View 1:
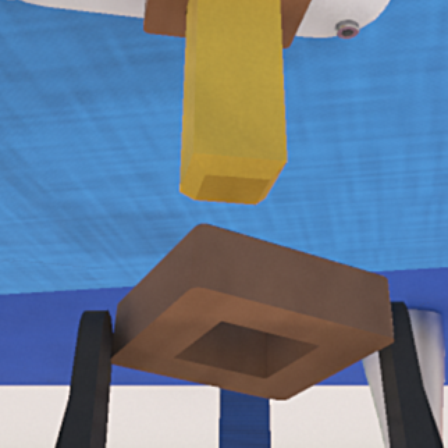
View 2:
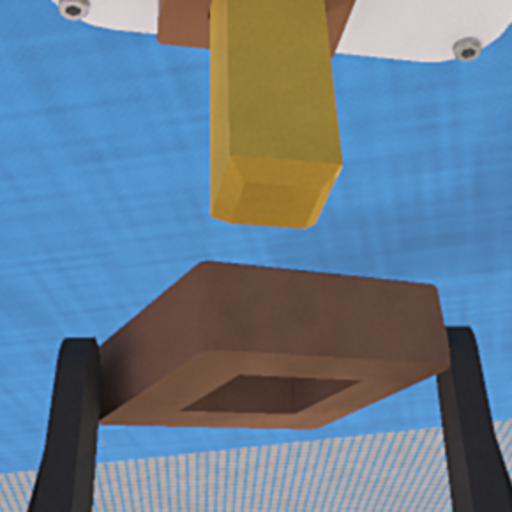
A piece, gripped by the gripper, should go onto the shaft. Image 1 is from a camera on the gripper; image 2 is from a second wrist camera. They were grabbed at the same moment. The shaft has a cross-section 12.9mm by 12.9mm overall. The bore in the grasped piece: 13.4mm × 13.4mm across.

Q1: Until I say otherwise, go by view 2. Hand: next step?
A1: Tilt the piece's tail end 2° left and 8° toward the camera, pivoting on its leading end. Turn it 16° counterclockwise, as seen from its tail end. Move the piece 0.0020 m right and 0.0011 m away from the camera. Then guide it straight on.
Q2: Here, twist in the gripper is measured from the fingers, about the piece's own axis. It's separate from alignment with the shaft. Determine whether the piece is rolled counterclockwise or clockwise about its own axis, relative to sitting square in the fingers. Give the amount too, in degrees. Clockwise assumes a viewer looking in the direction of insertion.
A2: clockwise, 29°
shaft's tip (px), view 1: (231, 190)
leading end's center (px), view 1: (247, 291)
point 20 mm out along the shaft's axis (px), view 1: (231, 340)
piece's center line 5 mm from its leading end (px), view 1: (246, 329)
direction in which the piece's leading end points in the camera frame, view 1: [0.03, -0.74, 0.68]
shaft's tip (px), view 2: (275, 206)
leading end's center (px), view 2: (262, 316)
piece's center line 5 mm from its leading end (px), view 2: (266, 366)
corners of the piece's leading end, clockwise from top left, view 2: (94, 347), (200, 258), (442, 283), (308, 359)
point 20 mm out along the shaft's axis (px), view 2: (285, 380)
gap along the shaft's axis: 0.0136 m
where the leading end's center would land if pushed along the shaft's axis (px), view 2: (257, 202)
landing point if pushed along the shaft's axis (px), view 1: (246, 193)
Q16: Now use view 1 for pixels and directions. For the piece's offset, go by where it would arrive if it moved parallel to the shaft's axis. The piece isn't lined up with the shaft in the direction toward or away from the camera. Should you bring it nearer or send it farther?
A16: Nearer
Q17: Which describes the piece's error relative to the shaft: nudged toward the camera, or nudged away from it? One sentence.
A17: It's nudged away from the camera.
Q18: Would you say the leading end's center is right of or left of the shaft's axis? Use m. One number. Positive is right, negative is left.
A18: +0.0021
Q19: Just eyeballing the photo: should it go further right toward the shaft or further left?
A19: It should go further left.
